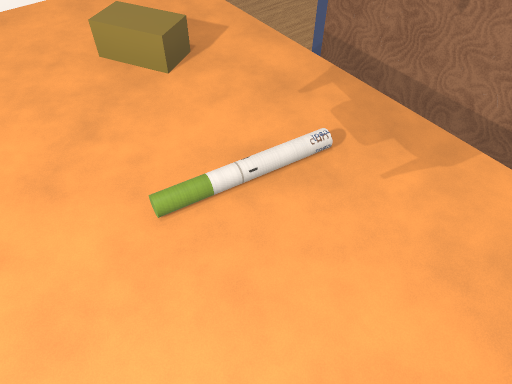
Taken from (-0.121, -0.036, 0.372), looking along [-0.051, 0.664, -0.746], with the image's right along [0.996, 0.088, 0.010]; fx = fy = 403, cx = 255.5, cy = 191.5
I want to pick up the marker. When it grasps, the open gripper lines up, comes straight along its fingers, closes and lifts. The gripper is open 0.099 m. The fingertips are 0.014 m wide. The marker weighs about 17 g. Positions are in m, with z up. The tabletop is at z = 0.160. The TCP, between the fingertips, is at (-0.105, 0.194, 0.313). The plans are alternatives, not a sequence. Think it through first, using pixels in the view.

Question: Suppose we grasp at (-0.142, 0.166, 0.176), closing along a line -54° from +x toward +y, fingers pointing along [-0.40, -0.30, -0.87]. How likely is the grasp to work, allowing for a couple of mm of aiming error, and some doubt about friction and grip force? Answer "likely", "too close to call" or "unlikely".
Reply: Open fingertips: (215, 123) and (288, 208)
Their height above the table: 0.016 m
Way in: clear.
The fingers overlap it by 0.004 m from their tips.
They meet a corner or a slope.
That's too steep for friction to hold.
Answer: unlikely

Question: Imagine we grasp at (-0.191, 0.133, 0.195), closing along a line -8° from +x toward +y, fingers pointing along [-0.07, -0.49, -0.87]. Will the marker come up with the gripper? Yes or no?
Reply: Open fingertips: (90, 158) and (241, 186)
Their height above the table: 0.035 m
Way in: clear.
Between the pads: nothing. They close 0.018 m short of it.
Answer: No
